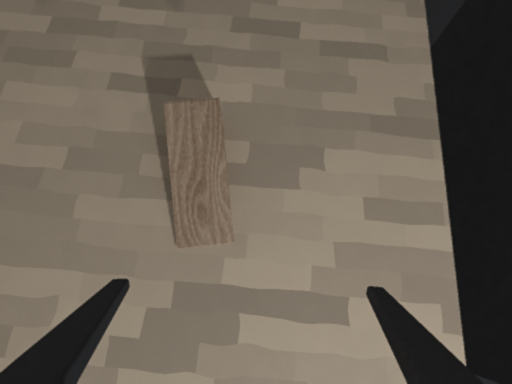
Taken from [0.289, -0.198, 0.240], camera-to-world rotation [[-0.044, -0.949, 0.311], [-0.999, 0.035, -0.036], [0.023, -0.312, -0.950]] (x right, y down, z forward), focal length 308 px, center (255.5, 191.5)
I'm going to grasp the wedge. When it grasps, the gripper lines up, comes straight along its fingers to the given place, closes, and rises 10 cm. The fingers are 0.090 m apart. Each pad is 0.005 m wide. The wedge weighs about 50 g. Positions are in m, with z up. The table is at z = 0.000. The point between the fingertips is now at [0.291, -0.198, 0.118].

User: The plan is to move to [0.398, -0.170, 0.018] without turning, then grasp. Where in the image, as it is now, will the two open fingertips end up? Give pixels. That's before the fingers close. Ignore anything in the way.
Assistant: [151, 148] and [264, 152]

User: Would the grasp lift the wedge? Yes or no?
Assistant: Yes
